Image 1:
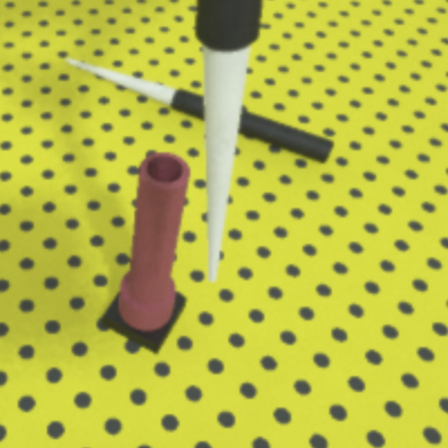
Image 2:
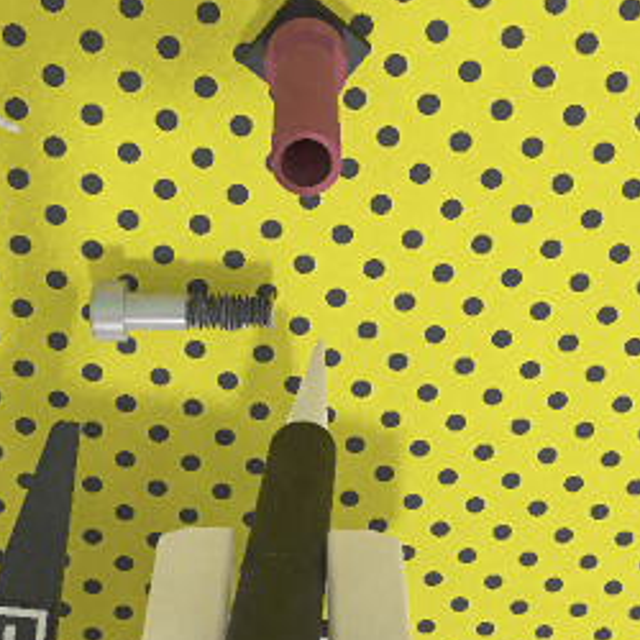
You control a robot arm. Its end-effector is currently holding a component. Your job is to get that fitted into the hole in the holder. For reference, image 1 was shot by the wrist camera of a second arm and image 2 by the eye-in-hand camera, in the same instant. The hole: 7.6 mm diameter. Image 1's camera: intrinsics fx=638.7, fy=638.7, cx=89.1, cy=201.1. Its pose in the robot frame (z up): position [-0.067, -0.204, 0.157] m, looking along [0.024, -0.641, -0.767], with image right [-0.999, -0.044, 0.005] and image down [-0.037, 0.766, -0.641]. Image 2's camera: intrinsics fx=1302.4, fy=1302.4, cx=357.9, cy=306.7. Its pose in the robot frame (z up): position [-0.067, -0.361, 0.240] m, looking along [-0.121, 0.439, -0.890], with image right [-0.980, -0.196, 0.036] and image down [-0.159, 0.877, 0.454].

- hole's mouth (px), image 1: (164, 169)
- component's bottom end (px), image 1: (212, 279)
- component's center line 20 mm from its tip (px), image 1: (217, 189)
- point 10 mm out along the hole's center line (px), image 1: (169, 134)
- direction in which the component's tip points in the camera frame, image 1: [0.08, 0.77, 0.63]
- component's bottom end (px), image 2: (320, 342)
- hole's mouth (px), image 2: (306, 163)
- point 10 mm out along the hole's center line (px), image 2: (306, 188)
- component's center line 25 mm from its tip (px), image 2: (311, 396)
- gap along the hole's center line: 2 mm
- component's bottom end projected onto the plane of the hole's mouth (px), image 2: (320, 336)
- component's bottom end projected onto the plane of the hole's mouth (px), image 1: (210, 285)
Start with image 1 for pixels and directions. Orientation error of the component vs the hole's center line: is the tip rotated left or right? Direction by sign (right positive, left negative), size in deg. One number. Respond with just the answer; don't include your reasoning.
7
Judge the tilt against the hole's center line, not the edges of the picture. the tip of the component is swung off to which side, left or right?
right
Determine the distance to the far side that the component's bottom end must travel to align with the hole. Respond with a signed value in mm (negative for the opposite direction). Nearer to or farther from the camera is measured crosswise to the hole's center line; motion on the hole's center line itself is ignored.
26
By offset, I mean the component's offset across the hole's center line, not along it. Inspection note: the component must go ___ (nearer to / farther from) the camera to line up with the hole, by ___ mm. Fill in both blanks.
Farther from, 26 mm
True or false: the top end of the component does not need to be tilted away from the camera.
True
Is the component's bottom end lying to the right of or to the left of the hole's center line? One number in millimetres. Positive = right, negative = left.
13
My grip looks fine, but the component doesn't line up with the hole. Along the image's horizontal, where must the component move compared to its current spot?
To the left of it.
